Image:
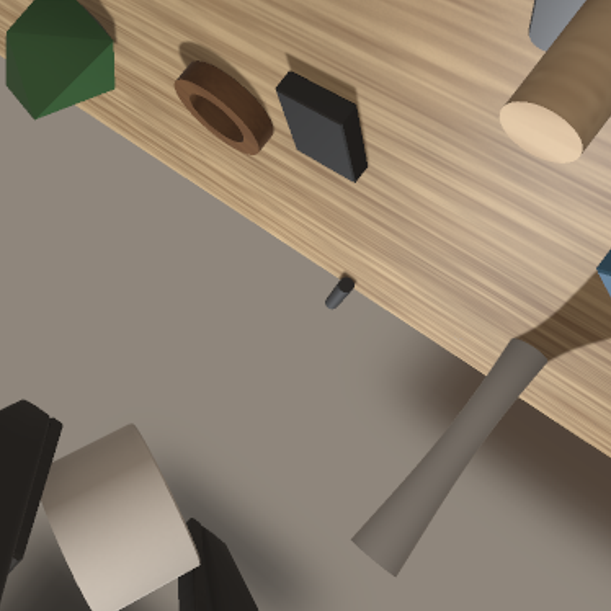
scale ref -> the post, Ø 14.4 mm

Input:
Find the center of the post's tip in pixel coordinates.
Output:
(539,133)
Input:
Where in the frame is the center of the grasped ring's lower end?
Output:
(165,492)
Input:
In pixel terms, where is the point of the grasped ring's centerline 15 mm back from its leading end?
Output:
(78,537)
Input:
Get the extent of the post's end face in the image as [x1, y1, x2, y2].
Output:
[499, 101, 582, 162]
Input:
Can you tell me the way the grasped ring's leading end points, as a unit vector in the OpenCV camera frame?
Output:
[0.88, -0.42, 0.22]
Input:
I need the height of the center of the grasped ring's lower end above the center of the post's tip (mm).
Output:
82.5 mm
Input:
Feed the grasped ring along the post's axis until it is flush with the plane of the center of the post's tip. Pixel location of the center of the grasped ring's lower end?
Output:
(475,95)
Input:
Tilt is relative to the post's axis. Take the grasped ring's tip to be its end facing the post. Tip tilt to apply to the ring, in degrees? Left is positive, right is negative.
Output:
+24°
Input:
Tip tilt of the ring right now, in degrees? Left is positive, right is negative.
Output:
-24°
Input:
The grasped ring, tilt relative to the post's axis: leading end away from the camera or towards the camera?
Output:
away
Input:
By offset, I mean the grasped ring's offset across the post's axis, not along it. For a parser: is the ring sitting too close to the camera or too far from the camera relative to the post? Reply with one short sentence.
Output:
It is too far from the camera.
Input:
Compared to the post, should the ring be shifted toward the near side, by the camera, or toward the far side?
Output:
Toward the near side, 1.2 mm.
